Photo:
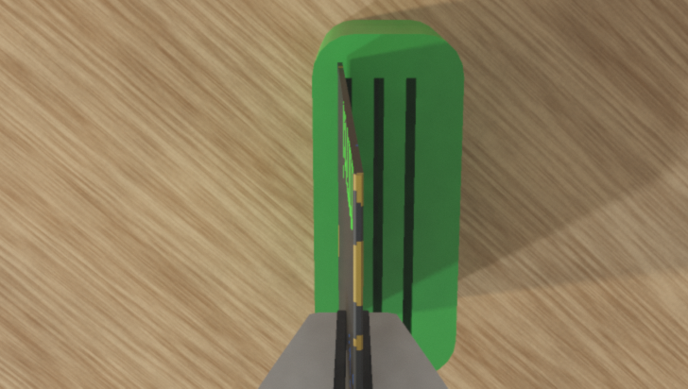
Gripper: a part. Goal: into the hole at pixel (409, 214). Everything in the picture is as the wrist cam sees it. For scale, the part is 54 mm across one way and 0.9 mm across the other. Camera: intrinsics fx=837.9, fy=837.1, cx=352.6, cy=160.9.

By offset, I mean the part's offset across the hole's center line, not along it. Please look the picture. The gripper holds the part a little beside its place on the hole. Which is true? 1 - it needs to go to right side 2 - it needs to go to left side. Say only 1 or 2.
1
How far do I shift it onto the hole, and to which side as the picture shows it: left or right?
13 mm to the right
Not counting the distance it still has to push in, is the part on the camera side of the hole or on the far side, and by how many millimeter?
On the camera side, 5 mm.
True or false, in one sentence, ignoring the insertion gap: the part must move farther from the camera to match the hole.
True, it must move farther from the camera.
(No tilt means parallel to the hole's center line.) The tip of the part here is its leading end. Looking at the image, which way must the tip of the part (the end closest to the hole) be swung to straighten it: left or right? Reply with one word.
right
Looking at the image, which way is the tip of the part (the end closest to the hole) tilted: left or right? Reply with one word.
left
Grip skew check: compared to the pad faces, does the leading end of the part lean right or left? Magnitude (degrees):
2° left
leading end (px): (340, 197)
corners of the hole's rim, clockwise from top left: (406, 80), (416, 80), (411, 338), (402, 338)
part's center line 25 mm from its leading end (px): (343, 238)
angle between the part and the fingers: 2°
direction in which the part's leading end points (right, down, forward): [-0.04, -0.23, 0.97]
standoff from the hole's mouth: 0.001 m
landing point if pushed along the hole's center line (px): (340, 196)
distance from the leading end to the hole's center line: 0.014 m
